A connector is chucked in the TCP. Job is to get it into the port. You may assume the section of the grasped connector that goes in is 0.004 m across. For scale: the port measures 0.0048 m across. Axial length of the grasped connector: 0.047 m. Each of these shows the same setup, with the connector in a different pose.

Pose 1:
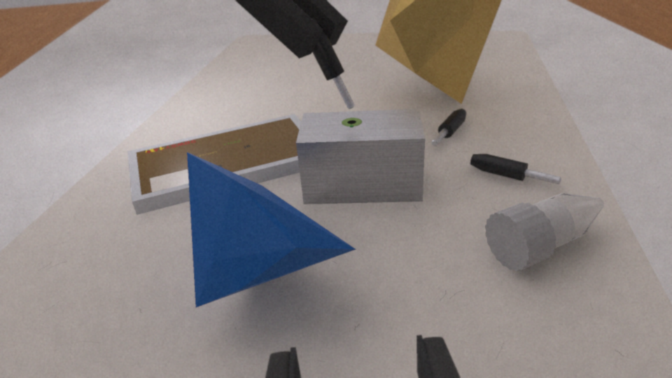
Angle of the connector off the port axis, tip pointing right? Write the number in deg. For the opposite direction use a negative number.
23
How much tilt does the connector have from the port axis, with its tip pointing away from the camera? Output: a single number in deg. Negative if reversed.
-10
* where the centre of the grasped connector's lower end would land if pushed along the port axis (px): (352, 123)
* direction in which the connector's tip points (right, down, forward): [0.45, 0.82, 0.35]

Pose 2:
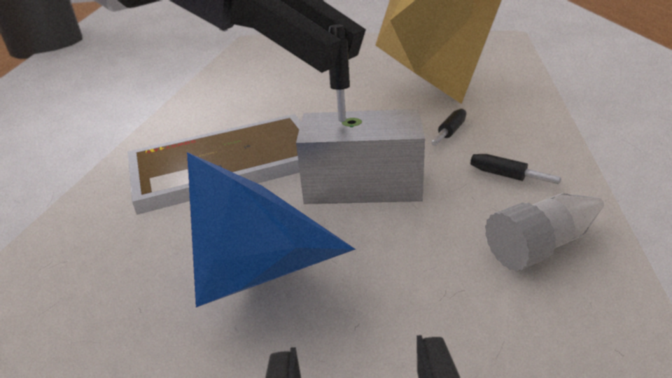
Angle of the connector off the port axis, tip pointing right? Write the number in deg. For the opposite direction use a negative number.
0
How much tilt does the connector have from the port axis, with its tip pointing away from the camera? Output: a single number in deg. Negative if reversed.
-4
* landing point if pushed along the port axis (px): (342, 124)
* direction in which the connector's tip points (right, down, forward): [0.07, 0.87, 0.49]

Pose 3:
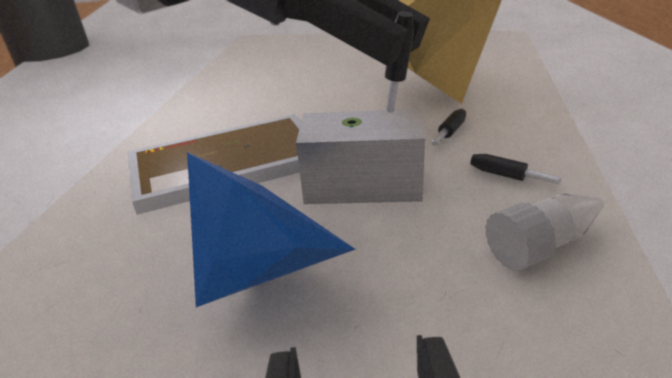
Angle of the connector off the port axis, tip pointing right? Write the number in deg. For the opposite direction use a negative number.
-8
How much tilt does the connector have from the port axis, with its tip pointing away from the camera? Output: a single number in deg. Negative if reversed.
5
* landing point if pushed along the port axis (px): (389, 130)
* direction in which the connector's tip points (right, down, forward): [-0.07, 0.78, 0.62]

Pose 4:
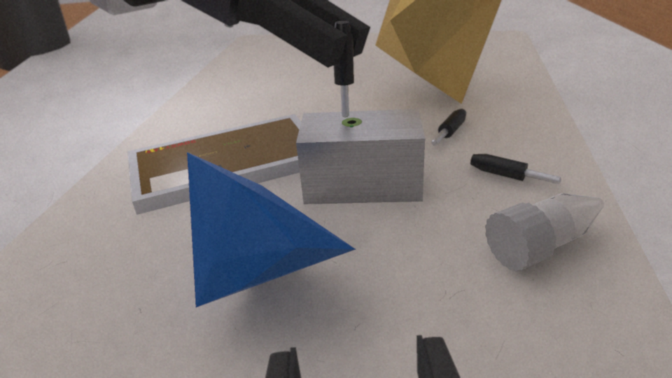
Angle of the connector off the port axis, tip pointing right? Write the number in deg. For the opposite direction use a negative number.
-1
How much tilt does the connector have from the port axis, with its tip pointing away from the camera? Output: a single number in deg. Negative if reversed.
-3
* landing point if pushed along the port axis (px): (345, 121)
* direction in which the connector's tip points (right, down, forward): [0.04, 0.87, 0.50]

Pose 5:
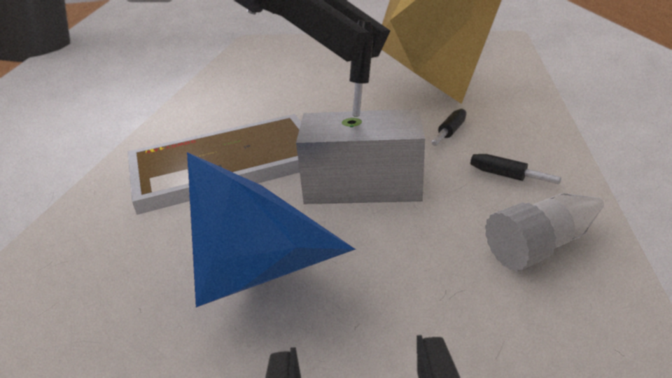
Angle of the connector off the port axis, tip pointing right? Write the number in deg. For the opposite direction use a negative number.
-8
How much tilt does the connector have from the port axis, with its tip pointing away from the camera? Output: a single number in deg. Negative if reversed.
-10
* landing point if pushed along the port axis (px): (356, 120)
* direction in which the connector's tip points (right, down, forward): [-0.07, 0.91, 0.40]

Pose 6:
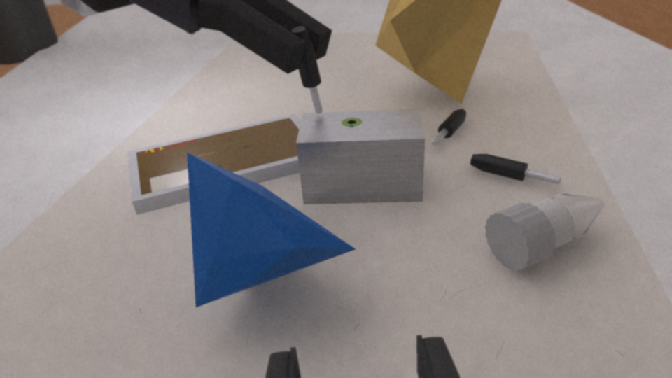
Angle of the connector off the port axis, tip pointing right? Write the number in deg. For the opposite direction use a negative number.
7
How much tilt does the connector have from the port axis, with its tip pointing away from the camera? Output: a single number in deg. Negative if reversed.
9
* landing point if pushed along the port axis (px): (319, 115)
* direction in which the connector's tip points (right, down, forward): [0.19, 0.73, 0.66]

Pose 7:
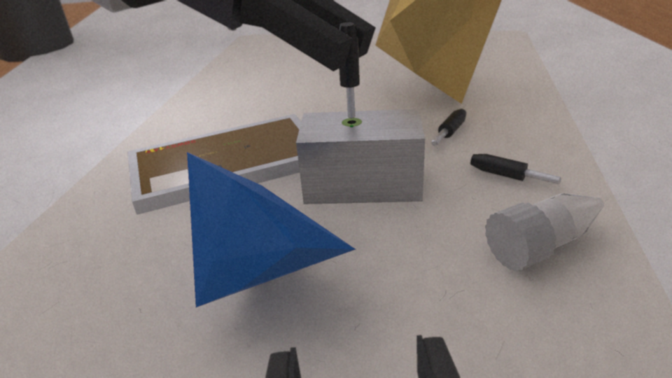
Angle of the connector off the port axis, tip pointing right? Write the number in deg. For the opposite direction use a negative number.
0
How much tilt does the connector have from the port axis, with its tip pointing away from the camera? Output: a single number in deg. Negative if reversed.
0
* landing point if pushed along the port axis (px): (351, 122)
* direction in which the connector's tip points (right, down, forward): [0.06, 0.84, 0.55]

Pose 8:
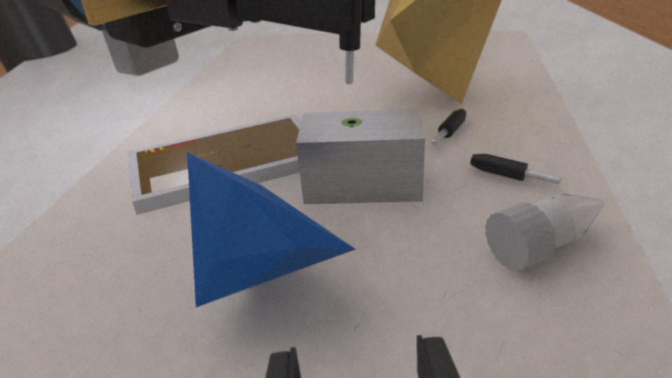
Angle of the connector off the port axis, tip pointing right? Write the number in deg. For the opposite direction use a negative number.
-4
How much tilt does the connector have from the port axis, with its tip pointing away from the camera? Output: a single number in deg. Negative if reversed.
3
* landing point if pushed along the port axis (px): (351, 124)
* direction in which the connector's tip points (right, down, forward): [0.00, 0.80, 0.59]
